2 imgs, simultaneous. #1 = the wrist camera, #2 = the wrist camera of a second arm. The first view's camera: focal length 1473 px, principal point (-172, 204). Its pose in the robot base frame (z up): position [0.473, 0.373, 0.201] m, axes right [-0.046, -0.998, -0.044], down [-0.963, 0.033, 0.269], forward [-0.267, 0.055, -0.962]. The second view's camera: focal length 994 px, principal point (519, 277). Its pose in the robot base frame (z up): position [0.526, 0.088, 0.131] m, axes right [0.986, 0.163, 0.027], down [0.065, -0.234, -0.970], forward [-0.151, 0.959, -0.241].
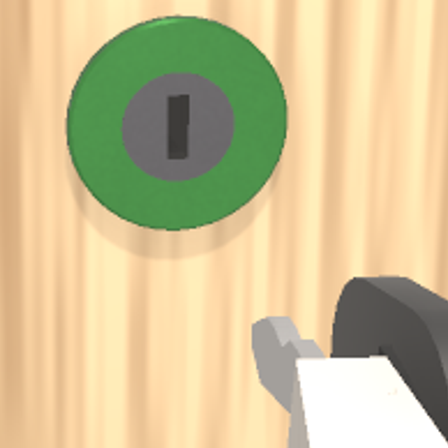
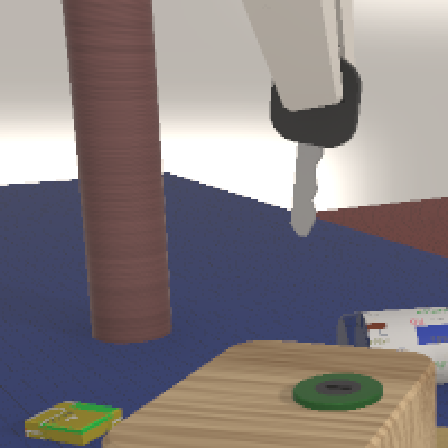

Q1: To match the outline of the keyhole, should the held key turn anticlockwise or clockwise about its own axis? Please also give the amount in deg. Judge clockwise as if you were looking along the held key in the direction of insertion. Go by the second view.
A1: 0°
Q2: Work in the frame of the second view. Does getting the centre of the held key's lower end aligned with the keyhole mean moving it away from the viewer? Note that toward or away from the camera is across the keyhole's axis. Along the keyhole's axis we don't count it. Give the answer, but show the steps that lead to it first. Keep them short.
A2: The second view: tip at (302, 235), keyhole at (338, 387)
The first view: tip at (262, 335), keyhole at (177, 127)
Let g be the gap along the axis, d the offset away from the second view's camera, and s the offset to the right in the second view
s ≈ -8.7 mm
In the second view it looks 41.8 mm out along the axis: 0.94 g + 0.35 d + 0.01 s = 41.8
In the first view it looks -6.1 mm across the axis (right is positive): -0.95 d + 0.31 s = -6.1
Solving: g = 43.2 mm, d = 3.6 mm
=> no
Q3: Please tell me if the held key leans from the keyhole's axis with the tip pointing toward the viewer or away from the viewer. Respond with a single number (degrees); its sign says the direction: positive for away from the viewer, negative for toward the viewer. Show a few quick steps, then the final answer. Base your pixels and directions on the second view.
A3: If it were straight, the held key would be seen about 78° from end-on
It's seen about 75° from end-on
Its rear end leans 78 - 75 = 3° toward the viewer, so its tip points away from the viewer
=> 3
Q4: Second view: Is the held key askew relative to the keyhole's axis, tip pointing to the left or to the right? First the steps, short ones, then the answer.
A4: Tip at (302, 235)
30 mm back along its center line: (312, 127)
If it were straight, that would be at (300, 125)
The difference has a component of 12.9 px to the right
At about 3.83 px/mm, that's 12.9 / 3.83 = 3.4 mm
Its rear end leans asin(3.4 / 30) = 7° that way, so its tip points to the left
=> left
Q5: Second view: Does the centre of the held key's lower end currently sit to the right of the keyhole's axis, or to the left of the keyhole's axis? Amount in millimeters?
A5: 8.7 mm left
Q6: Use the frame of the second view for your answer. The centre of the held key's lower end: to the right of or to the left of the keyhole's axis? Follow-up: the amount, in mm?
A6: 8.7 mm left
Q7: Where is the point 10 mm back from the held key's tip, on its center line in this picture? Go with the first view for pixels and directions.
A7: (292, 363)
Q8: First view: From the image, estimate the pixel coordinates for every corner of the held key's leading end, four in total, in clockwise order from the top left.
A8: (251, 324), (272, 323), (272, 346), (251, 347)
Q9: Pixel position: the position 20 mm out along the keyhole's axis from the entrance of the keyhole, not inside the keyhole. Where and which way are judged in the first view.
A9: (213, 169)
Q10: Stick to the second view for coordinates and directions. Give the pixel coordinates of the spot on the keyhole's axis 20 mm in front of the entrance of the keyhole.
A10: (336, 319)
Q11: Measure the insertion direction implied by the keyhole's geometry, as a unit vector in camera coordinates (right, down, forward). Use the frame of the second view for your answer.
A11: [-0.03, 0.97, 0.24]
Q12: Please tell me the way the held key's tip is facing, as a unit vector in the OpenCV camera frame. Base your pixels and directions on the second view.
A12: [-0.15, 0.95, 0.27]
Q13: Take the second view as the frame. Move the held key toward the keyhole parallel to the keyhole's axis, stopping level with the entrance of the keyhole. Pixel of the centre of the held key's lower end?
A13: (306, 384)
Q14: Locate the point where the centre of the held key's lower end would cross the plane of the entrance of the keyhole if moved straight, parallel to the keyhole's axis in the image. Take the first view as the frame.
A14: (174, 205)
